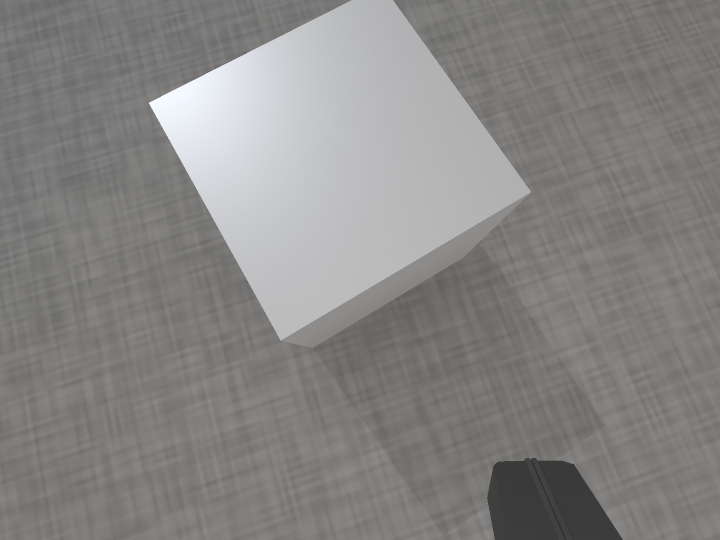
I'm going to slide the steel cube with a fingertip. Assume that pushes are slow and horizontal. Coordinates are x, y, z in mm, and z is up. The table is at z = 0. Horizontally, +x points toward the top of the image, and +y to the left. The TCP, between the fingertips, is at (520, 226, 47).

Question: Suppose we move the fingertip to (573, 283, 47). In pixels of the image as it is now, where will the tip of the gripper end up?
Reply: (279, 240)

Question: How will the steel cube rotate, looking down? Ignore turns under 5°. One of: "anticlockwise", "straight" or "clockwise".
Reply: clockwise

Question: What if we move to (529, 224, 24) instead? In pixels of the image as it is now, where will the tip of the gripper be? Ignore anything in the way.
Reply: (502, 419)

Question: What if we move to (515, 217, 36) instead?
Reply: (548, 486)

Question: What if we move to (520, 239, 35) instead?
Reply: (455, 461)

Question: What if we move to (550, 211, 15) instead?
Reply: (527, 342)

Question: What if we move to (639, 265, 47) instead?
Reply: (354, 12)
